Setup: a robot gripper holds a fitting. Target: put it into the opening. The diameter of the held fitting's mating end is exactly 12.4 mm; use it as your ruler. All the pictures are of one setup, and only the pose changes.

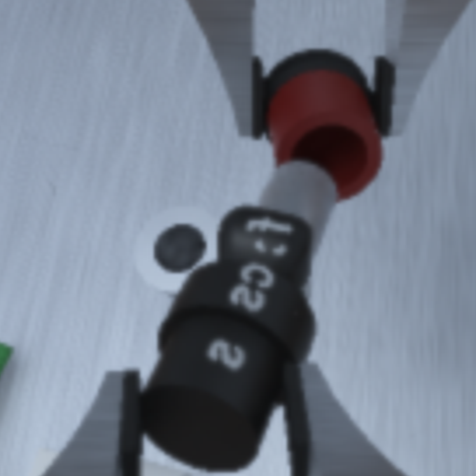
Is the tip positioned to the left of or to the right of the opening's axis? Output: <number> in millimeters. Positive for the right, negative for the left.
-6
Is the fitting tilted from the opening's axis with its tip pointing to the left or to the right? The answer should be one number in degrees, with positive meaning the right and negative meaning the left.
22

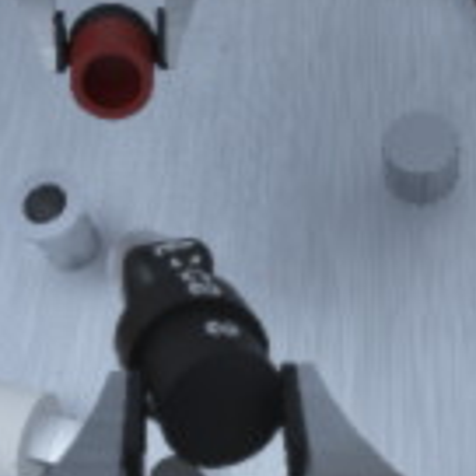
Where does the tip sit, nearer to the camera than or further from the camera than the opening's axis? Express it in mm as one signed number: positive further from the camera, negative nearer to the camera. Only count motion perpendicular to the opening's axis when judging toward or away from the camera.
9
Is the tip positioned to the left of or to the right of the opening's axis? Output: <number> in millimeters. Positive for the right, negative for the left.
5
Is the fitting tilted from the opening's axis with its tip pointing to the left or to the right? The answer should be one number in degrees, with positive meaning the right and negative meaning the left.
-11

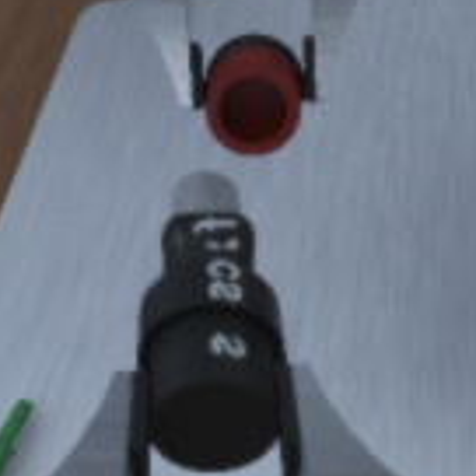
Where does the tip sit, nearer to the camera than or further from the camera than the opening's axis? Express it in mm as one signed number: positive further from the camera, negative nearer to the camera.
9
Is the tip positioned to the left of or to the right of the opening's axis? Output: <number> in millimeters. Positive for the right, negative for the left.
-7
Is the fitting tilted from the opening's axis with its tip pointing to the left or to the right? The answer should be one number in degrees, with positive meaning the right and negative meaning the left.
-6

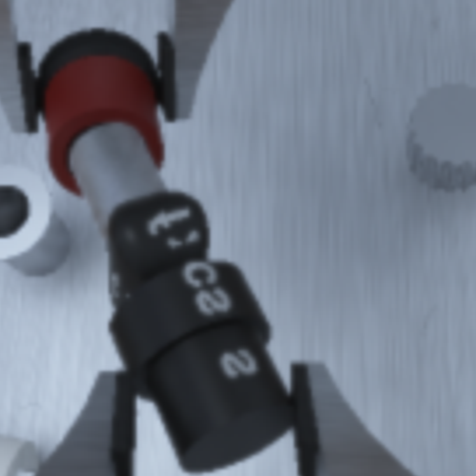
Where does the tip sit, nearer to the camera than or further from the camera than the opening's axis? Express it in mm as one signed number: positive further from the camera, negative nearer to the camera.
-4
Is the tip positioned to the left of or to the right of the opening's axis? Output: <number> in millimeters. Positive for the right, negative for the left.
0
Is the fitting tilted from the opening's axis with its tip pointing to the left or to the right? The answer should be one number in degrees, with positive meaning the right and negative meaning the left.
-14

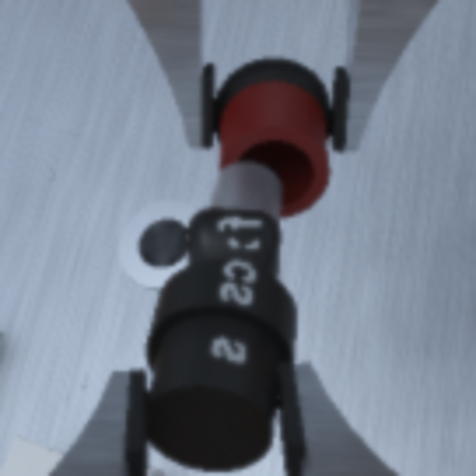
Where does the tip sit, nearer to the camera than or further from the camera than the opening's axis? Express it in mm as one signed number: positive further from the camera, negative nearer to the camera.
3
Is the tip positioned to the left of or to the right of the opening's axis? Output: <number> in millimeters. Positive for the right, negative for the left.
-5
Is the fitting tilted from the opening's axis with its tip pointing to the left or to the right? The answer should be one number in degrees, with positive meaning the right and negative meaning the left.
5

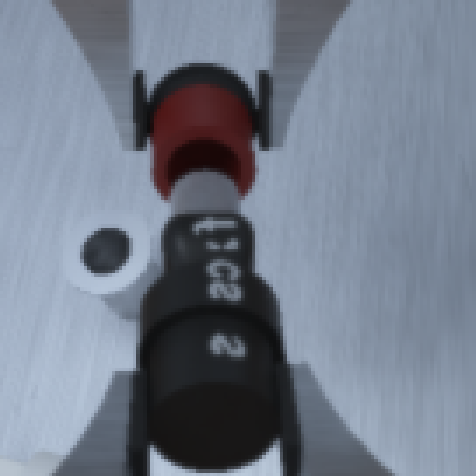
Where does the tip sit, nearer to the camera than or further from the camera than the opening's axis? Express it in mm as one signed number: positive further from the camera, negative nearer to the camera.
0
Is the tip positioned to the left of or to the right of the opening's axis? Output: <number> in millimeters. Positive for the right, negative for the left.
0
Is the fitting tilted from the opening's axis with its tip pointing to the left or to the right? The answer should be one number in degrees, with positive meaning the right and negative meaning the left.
0

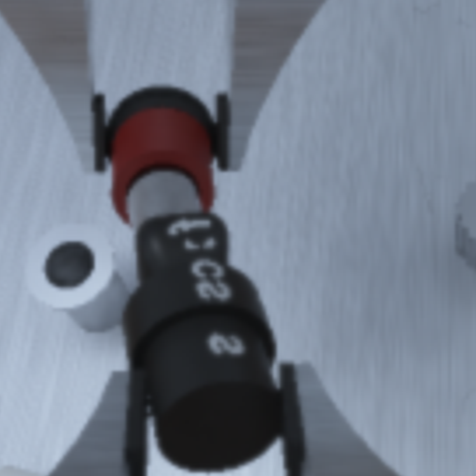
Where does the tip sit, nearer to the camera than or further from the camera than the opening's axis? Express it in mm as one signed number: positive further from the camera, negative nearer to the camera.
-5
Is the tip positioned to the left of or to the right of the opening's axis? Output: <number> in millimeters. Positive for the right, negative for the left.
0
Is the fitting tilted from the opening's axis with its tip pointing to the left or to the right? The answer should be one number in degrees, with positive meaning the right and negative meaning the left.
-7

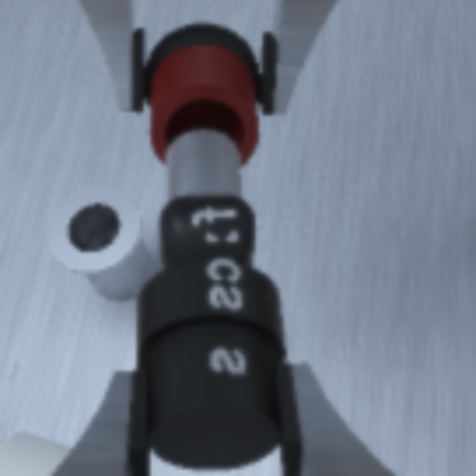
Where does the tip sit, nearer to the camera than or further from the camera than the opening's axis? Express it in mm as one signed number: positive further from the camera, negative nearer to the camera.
0
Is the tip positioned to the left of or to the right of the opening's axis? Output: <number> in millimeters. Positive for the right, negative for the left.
-1
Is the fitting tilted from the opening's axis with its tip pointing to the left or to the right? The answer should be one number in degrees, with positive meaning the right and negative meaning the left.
0
